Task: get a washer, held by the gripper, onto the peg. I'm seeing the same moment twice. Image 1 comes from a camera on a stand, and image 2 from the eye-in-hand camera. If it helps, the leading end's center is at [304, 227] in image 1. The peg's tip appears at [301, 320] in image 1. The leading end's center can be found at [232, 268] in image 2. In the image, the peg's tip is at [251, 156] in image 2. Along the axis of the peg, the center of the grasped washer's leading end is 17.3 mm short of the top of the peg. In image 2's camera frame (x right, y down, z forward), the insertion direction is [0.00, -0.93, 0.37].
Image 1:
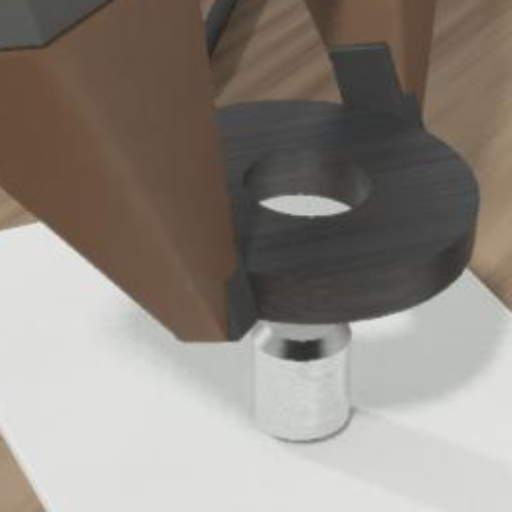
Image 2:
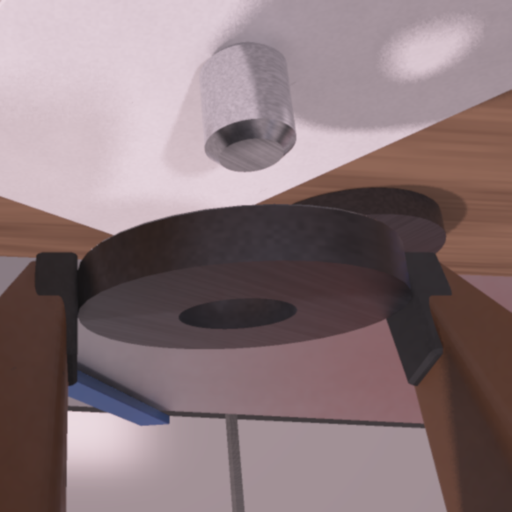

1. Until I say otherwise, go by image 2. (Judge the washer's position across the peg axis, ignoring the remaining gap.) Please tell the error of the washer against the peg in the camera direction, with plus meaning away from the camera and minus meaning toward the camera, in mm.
+1.0 mm
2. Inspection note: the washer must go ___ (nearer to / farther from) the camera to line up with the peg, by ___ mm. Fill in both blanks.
Nearer to, 1.0 mm
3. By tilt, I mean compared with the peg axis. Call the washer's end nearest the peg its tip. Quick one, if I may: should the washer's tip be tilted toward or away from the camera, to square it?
Away
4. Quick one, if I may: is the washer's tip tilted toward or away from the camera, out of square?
Toward
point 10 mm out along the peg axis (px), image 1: [302, 257]
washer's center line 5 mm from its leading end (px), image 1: [306, 194]
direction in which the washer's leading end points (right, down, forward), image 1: [-0.13, 0.85, 0.52]
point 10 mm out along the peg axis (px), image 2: [257, 216]
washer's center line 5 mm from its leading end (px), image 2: [235, 302]
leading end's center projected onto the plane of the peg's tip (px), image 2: [223, 162]
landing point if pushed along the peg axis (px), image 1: [302, 338]
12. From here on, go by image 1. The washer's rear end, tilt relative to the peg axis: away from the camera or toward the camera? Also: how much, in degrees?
toward, 1 deg
